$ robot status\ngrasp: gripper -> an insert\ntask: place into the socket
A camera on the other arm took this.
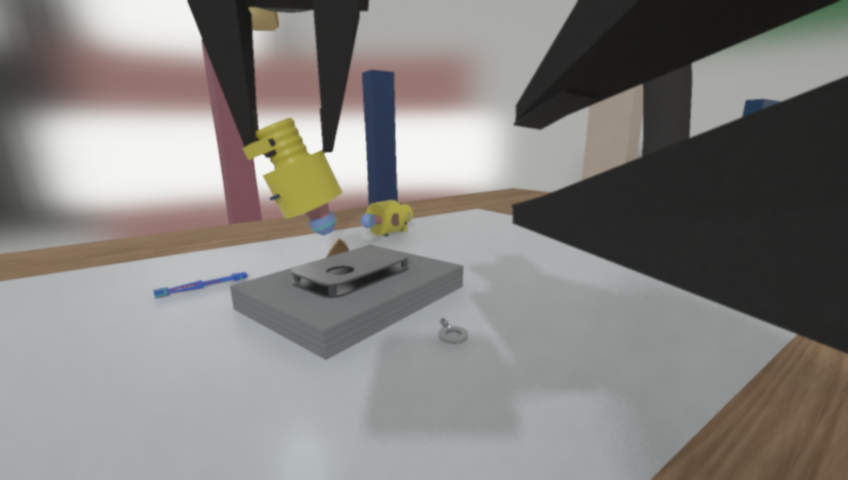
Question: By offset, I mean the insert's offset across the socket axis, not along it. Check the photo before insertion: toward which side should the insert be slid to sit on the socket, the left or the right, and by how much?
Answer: The right, 6 mm
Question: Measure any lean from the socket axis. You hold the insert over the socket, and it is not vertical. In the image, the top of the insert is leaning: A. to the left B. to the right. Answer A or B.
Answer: A
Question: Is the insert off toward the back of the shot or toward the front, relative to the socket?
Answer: Toward the front
